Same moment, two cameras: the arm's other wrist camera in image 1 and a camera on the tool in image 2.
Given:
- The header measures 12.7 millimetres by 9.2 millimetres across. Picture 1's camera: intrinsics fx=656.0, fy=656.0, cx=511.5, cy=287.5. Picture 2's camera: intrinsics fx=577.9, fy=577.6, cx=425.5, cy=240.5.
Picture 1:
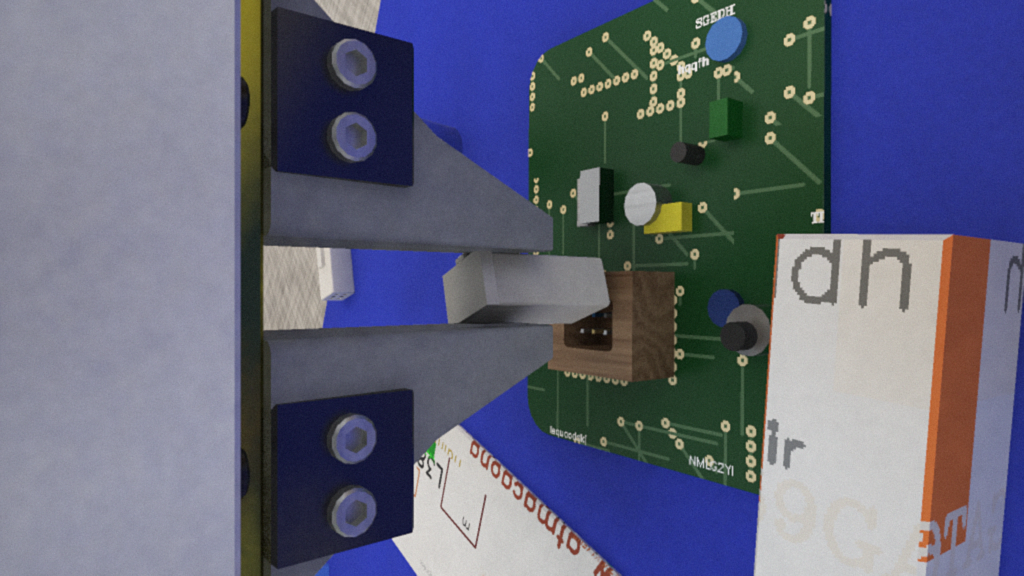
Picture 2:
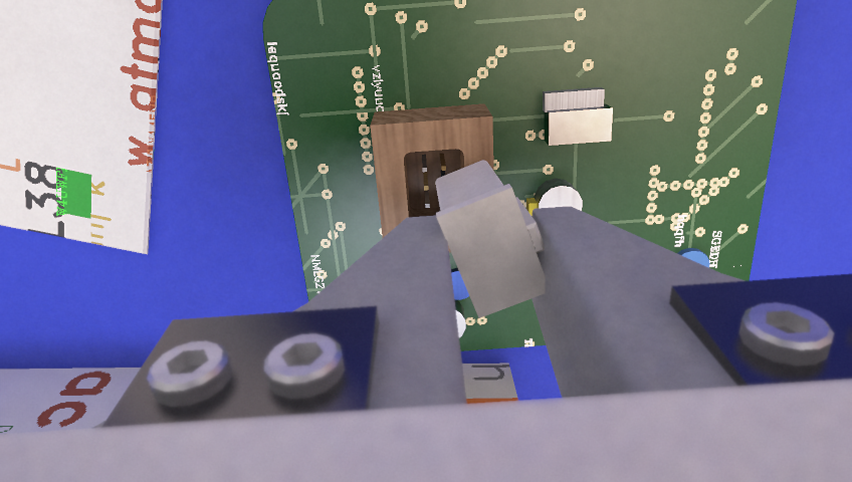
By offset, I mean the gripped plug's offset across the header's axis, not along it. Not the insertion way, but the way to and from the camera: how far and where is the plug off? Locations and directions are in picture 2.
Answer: 2.7 mm too far from the camera
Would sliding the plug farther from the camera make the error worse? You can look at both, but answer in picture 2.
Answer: Yes
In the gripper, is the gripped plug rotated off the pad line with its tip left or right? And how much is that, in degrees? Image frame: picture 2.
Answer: 1.0 degrees left
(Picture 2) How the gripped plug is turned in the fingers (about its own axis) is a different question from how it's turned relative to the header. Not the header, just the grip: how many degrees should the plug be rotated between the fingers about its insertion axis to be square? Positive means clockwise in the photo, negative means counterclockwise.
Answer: 18.2°
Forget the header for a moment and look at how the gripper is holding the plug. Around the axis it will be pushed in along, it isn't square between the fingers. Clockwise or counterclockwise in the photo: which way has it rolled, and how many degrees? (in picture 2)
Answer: counterclockwise, 18.2 degrees
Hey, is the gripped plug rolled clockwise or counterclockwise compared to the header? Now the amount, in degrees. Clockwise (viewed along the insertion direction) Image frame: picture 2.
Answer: 18.1 degrees counterclockwise
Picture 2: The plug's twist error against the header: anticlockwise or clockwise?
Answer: The twist error is anticlockwise.
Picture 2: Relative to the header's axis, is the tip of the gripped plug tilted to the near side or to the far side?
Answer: Far side
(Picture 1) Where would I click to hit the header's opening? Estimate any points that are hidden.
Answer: (587, 323)
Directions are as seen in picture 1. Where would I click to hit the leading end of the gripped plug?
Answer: (585, 291)
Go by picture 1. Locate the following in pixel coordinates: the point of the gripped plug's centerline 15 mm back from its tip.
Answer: (511, 290)
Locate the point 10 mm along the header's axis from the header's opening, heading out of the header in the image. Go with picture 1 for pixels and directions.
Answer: (543, 325)
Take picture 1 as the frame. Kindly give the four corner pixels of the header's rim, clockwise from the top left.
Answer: (563, 297), (612, 297), (612, 352), (563, 346)
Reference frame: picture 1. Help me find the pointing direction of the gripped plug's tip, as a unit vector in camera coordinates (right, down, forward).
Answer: [0.86, 0.02, 0.51]
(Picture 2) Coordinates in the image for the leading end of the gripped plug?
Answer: (473, 204)
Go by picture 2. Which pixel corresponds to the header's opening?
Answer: (435, 190)
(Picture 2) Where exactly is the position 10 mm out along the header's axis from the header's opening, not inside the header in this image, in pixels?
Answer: (438, 212)
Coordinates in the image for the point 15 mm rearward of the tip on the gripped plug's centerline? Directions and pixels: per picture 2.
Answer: (485, 233)
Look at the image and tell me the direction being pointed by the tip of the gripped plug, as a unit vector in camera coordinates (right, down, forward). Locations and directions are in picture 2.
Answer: [-0.02, -0.31, 0.95]
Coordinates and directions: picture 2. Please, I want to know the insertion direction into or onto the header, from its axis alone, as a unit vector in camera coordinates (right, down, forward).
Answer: [-0.02, -0.40, 0.92]
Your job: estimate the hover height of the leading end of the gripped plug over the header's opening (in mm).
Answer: 2.2
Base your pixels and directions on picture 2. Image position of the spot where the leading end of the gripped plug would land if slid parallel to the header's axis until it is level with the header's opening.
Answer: (472, 199)
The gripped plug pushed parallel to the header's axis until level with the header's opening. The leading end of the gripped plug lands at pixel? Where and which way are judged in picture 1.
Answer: (595, 291)
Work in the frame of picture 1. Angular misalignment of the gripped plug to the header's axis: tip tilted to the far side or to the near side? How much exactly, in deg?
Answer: 5.4 degrees to the near side
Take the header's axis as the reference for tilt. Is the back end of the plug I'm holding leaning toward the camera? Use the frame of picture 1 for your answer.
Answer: No.
